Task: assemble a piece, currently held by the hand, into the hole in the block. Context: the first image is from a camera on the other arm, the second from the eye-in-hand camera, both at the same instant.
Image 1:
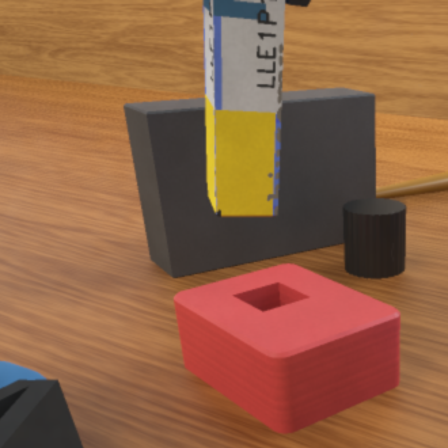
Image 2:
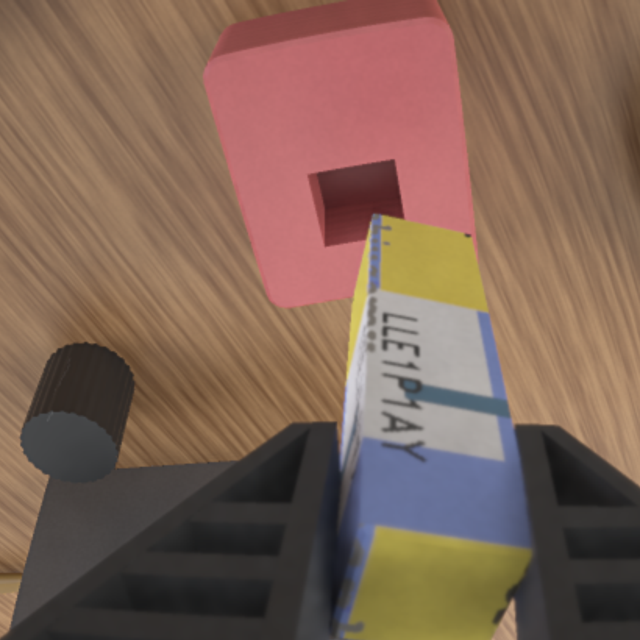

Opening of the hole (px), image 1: [271, 296]
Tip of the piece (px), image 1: [242, 206]
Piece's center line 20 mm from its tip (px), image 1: [242, 104]
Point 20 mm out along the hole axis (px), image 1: [263, 209]
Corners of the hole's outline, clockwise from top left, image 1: [231, 295], [278, 282], [310, 297], [263, 311]
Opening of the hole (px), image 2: [358, 204]
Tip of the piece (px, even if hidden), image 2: [410, 265]
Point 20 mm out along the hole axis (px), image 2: [363, 276]
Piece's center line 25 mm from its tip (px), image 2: [416, 376]
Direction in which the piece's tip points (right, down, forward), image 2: [-0.02, -0.63, 0.78]
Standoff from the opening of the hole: 22 mm
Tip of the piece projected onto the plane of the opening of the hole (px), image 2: [398, 186]
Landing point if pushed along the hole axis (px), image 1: [252, 305]

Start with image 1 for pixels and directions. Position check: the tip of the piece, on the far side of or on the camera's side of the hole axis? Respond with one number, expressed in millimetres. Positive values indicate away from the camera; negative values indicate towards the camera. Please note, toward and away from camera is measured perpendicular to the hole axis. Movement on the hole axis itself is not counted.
-5

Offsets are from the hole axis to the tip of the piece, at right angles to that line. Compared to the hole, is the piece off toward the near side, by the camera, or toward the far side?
Toward the near side, 5 mm.

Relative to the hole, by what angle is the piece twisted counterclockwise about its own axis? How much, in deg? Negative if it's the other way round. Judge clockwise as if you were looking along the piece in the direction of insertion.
-22

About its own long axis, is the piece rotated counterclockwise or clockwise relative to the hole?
Clockwise

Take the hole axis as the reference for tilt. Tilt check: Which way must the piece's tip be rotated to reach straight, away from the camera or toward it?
The tip must be rotated 5° toward the camera.

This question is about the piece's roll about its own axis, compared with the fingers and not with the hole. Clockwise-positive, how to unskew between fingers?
-14°

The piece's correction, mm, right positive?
4 mm

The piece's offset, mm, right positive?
-4 mm
